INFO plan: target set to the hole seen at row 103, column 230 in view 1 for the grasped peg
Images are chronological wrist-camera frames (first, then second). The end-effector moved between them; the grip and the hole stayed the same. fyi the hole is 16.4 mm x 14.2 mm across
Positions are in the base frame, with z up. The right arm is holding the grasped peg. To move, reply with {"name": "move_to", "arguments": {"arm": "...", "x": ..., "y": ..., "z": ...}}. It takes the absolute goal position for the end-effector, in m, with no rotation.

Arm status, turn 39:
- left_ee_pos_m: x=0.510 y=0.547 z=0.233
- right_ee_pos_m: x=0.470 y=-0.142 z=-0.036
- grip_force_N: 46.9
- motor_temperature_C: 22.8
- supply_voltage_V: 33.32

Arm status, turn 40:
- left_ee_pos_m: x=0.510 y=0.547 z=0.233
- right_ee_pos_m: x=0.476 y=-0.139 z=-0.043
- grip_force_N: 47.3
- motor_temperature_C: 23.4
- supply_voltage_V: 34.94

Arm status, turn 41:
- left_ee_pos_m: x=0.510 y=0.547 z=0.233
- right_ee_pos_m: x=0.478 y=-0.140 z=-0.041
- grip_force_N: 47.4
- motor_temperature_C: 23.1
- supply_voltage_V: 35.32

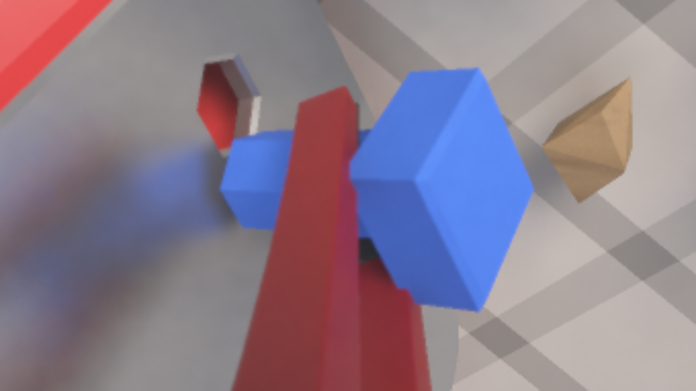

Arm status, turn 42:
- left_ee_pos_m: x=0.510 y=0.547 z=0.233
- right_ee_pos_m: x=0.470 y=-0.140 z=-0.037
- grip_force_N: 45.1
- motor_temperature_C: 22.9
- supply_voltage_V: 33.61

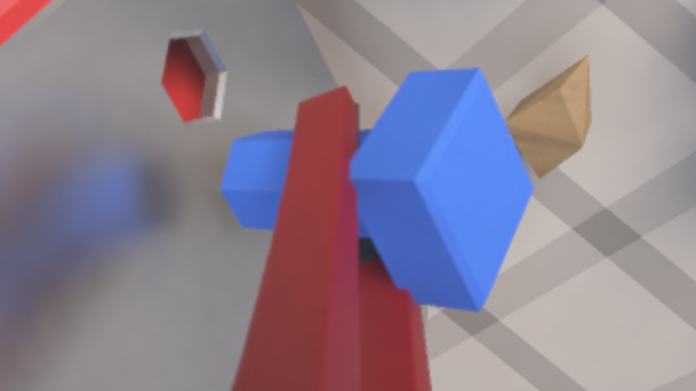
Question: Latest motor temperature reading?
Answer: 22.9 C
